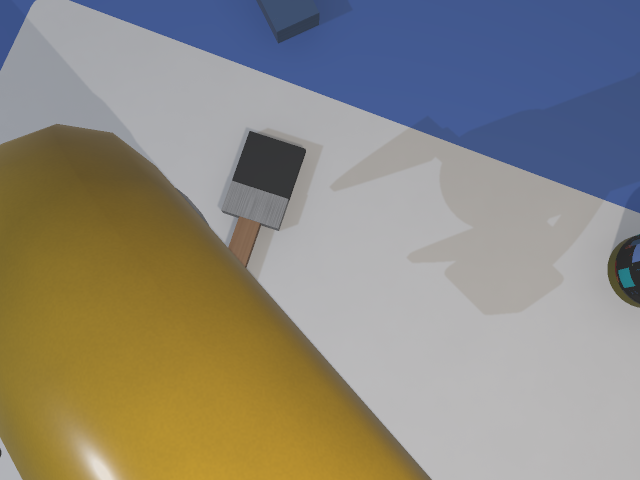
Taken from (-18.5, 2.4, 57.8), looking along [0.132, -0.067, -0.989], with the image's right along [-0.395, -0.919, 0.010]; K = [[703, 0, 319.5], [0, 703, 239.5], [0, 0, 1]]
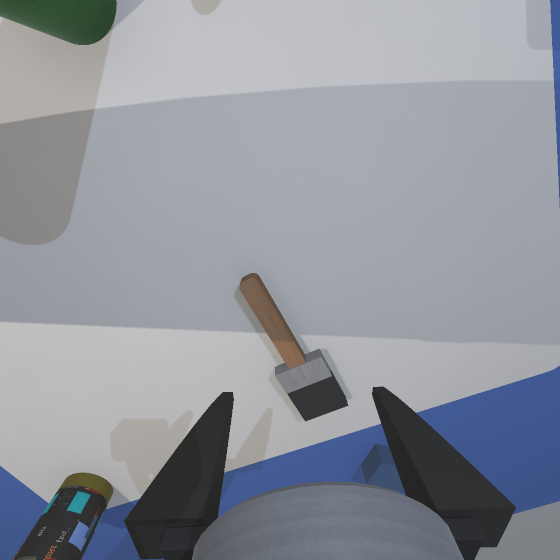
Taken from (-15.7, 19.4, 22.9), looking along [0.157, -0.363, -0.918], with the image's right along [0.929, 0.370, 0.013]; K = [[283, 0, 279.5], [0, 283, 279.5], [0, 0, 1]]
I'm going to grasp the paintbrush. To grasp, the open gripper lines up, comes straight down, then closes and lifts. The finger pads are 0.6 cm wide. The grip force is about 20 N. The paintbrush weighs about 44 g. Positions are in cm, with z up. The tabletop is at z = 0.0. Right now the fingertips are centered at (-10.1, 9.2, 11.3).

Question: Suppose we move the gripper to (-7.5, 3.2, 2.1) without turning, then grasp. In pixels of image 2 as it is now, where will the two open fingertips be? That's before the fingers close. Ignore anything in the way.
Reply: (254, 372) and (335, 369)

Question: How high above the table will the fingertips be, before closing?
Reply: 2.1 cm

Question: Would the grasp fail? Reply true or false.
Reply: true

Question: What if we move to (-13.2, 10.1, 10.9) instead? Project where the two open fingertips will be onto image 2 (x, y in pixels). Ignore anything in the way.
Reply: (183, 361) and (327, 355)

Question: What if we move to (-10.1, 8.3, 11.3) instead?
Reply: (228, 406) and (364, 401)

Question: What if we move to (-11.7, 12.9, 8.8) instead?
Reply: (233, 307) and (366, 302)

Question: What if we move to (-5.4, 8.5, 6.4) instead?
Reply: (301, 367) and (403, 364)

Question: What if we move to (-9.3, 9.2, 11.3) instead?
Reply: (247, 399) and (385, 394)

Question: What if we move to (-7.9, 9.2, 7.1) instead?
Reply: (271, 356) and (380, 353)

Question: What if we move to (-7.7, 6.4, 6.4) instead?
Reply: (262, 379) and (362, 375)

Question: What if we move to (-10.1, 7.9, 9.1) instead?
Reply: (232, 382) and (352, 378)
